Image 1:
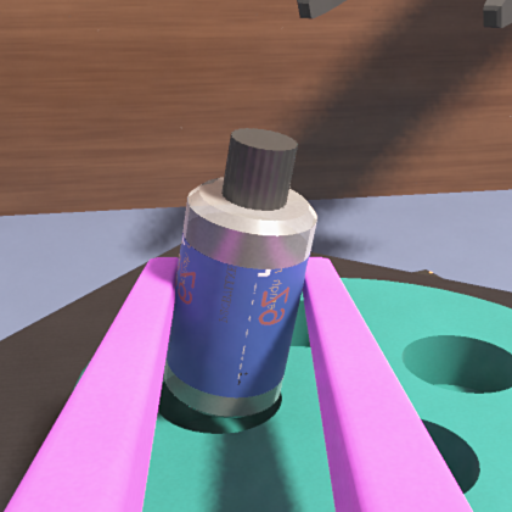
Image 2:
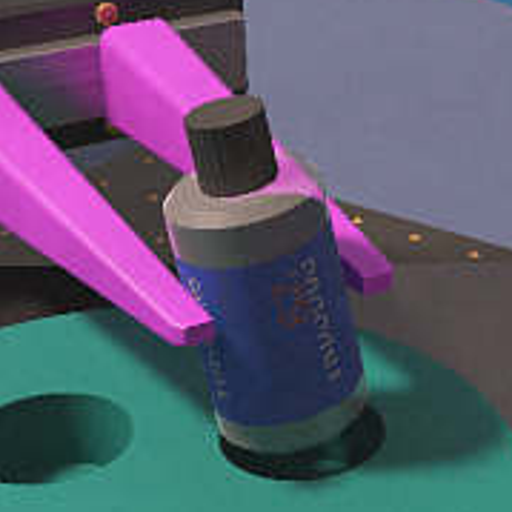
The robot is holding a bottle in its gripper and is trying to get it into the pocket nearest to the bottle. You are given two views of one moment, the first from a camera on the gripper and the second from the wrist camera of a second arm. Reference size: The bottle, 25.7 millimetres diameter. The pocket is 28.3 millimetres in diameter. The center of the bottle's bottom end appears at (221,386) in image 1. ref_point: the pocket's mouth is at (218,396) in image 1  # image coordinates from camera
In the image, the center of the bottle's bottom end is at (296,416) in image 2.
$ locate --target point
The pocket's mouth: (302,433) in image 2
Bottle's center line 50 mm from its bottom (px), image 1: (258,172)
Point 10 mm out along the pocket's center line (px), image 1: (218,356)
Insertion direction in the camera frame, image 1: [0.00, 0.94, 0.33]
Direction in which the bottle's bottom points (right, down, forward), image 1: [-0.15, 0.90, 0.40]
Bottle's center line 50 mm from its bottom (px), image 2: (232,150)
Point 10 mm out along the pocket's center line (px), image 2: (300,382)
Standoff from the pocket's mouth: 3.1 mm
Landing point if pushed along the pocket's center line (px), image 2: (296,432)
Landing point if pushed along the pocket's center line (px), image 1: (221,398)
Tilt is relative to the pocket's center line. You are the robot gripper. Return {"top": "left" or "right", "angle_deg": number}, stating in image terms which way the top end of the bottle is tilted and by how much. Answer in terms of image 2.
{"top": "left", "angle_deg": 10}
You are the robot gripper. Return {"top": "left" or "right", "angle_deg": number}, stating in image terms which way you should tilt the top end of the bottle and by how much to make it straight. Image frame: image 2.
{"top": "right", "angle_deg": 10}
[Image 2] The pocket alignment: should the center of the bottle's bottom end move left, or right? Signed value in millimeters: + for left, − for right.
-1.0
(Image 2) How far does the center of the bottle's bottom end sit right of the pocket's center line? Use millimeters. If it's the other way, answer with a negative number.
-1.0
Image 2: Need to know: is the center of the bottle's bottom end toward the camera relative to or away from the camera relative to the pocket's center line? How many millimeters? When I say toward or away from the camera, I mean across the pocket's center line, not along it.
Away, 0.4 mm
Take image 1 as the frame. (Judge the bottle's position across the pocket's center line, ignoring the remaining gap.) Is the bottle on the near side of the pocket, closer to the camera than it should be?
Yes
